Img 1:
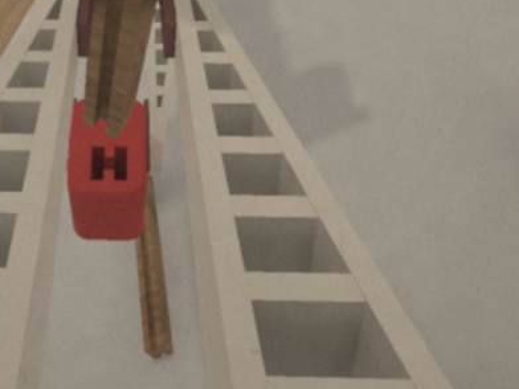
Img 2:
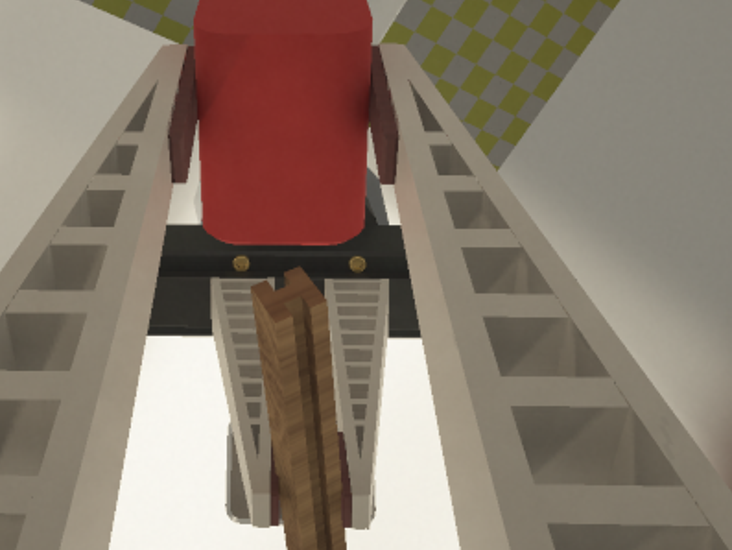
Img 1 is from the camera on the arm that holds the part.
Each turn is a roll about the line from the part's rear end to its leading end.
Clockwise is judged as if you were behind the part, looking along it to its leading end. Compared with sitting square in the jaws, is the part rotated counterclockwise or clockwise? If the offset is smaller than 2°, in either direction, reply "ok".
clockwise

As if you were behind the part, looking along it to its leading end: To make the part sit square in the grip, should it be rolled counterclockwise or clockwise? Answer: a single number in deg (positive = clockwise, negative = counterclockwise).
-27
